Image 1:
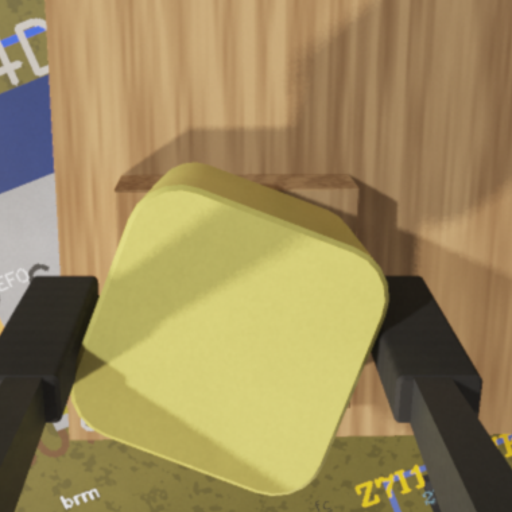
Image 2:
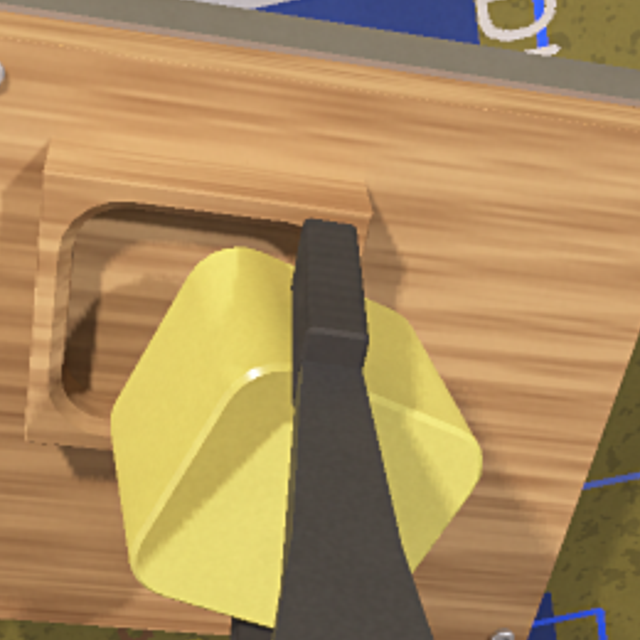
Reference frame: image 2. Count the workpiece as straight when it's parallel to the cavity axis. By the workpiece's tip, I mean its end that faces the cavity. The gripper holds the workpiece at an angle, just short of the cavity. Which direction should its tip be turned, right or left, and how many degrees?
Right, 8 degrees
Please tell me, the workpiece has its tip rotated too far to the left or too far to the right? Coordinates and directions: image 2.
Too far to the left.
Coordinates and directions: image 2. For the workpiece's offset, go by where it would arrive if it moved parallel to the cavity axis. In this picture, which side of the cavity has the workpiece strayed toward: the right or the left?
It has strayed toward the right.
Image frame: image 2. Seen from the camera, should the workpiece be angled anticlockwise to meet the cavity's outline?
Yes
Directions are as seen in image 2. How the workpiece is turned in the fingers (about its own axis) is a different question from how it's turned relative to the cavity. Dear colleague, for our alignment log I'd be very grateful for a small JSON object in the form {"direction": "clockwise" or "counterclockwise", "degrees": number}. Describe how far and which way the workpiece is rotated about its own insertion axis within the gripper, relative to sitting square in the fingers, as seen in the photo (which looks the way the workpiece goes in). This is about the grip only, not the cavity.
{"direction": "clockwise", "degrees": 21}
